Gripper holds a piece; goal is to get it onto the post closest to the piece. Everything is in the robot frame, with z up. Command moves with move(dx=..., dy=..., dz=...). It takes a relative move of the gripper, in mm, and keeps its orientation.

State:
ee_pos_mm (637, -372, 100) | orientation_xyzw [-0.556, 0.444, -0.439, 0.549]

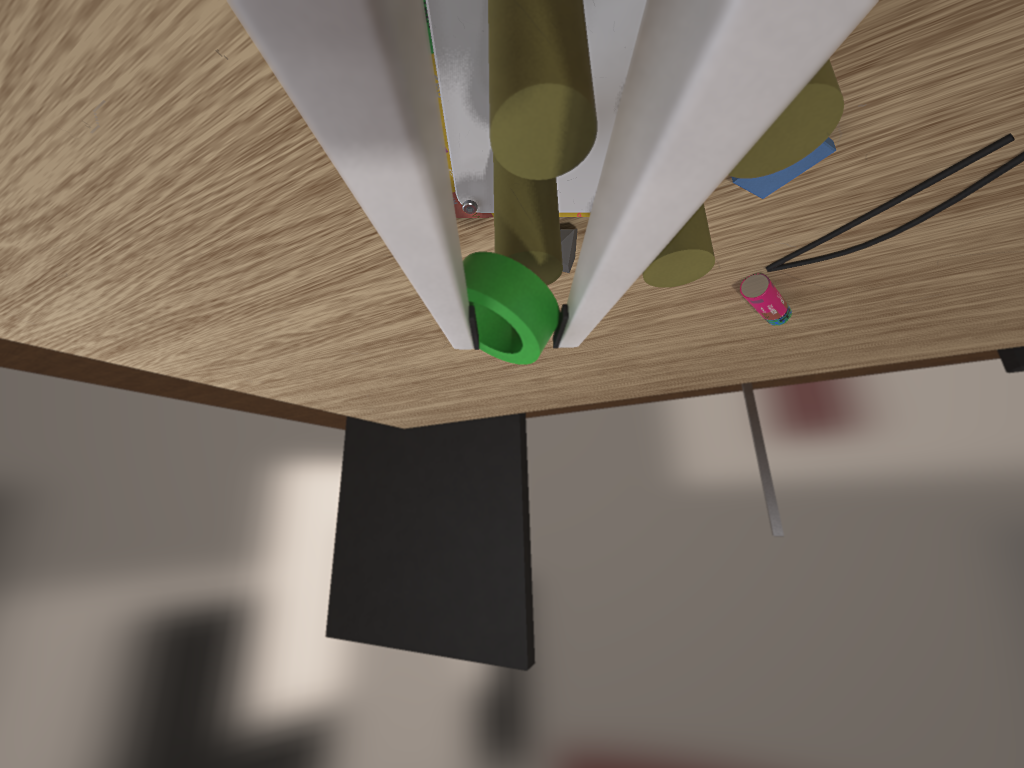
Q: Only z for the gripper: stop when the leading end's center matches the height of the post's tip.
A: move(dx=0, dy=0, dz=-13)
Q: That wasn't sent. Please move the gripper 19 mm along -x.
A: move(dx=-19, dy=0, dz=0)
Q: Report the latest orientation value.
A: [-0.556, 0.444, -0.439, 0.549]
